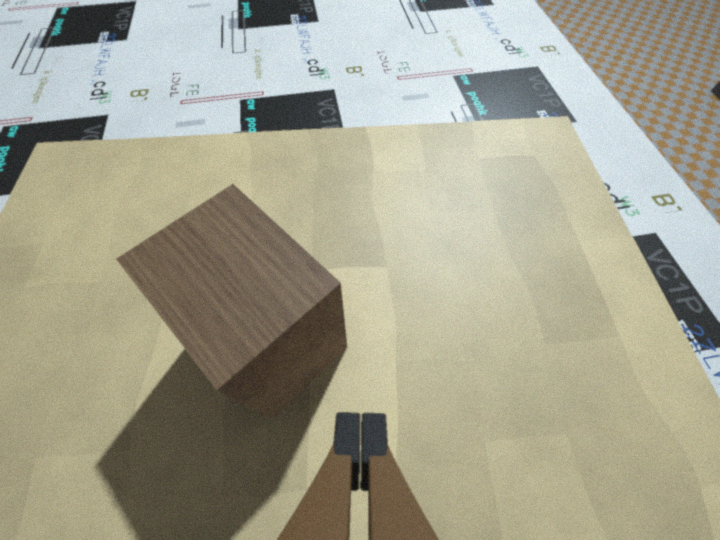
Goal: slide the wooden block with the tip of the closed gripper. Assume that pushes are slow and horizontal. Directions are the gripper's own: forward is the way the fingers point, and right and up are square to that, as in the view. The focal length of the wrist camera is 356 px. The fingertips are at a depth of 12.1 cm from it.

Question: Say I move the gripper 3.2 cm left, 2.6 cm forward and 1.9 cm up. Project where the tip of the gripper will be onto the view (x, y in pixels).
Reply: (278, 333)

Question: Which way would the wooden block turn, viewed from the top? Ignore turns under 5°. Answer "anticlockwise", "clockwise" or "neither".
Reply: neither
